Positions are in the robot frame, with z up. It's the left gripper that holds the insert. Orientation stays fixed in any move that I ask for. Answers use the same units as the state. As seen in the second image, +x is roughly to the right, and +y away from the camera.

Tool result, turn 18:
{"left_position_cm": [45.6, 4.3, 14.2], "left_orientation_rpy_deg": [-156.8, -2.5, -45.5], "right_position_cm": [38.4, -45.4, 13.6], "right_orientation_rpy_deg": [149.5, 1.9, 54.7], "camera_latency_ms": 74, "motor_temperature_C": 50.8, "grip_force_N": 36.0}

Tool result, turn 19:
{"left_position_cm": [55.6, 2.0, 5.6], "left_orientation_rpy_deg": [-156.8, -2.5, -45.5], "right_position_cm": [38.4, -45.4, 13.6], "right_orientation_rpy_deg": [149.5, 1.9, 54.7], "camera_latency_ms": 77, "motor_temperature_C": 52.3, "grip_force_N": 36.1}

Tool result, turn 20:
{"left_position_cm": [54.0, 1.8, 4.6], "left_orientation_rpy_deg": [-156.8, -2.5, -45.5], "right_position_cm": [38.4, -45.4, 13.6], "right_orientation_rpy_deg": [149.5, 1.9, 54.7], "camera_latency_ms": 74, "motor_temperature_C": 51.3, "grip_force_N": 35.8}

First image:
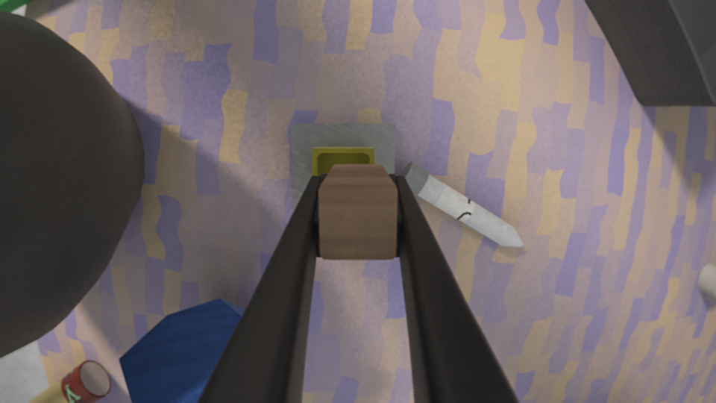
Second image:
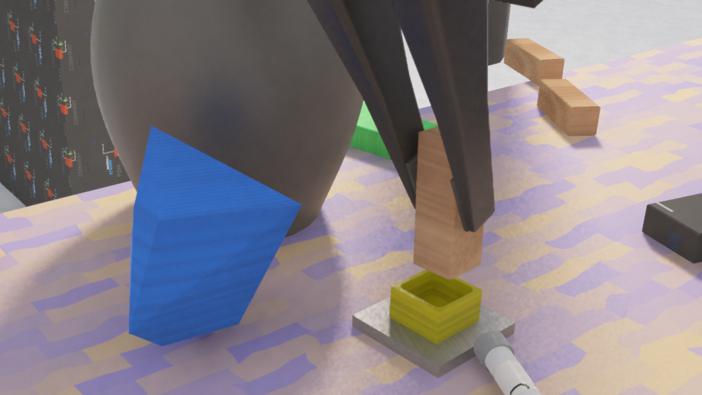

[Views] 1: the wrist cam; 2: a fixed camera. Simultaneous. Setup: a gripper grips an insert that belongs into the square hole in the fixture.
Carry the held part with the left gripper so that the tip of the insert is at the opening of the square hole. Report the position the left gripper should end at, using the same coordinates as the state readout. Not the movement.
[53.8, 2.3, 3.4]
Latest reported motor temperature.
51.3 C
